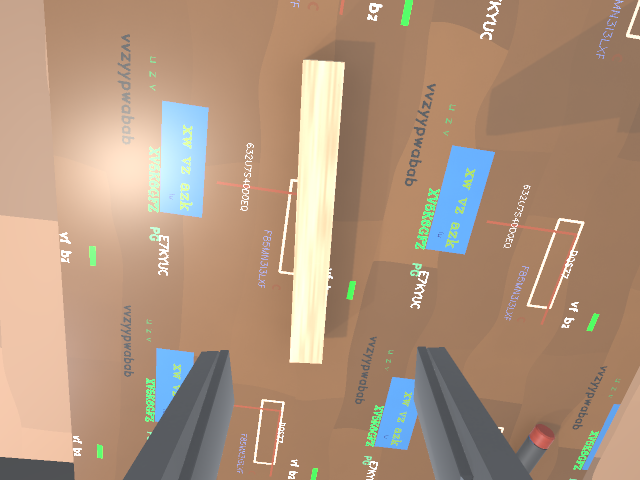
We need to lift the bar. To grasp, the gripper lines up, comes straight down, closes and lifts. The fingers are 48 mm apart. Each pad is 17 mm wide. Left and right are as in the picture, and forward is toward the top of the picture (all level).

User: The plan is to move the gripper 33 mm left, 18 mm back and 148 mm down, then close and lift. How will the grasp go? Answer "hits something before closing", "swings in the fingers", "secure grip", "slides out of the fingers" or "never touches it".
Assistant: hits something before closing

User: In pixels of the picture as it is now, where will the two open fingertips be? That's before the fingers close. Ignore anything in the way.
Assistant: (221, 234) and (305, 232)
